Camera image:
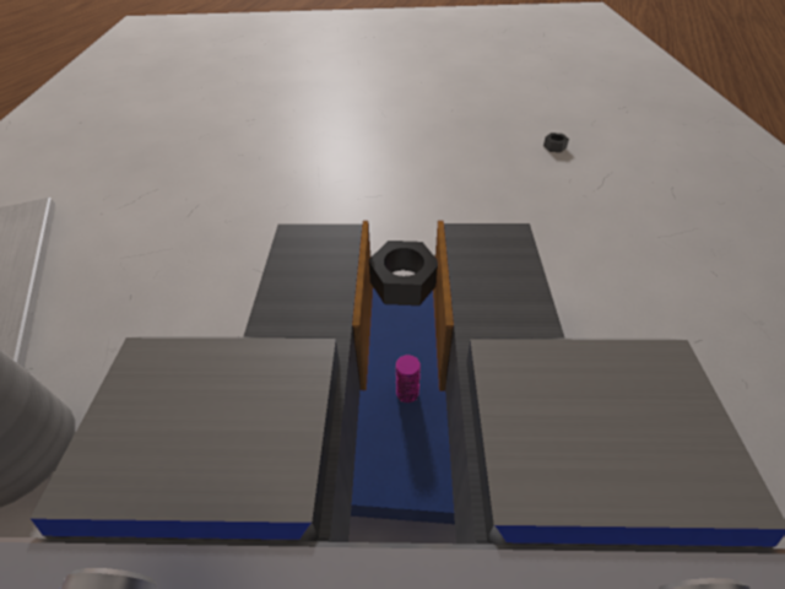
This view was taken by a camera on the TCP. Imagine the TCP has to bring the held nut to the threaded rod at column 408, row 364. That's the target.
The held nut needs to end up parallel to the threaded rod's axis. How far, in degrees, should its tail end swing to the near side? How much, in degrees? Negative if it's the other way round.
-1
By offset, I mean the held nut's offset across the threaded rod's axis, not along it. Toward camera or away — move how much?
10.2 mm away from the camera.
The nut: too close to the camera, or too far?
Too close
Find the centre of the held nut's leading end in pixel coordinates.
(403, 284)
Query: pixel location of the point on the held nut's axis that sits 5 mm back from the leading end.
(403, 261)
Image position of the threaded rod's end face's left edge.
(395, 364)
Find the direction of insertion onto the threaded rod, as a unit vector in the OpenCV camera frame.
[0.02, 0.68, 0.73]
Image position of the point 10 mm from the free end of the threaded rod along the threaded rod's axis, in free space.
(408, 339)
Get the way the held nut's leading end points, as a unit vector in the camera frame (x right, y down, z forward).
[0.00, 0.68, 0.74]
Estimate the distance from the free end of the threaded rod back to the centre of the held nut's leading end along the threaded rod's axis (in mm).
37.8 mm
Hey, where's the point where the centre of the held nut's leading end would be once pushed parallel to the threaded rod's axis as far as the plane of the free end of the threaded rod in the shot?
(403, 403)
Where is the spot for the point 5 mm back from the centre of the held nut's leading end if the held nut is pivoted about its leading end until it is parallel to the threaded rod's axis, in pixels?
(403, 261)
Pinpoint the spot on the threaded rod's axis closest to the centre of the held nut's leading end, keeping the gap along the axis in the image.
(410, 243)
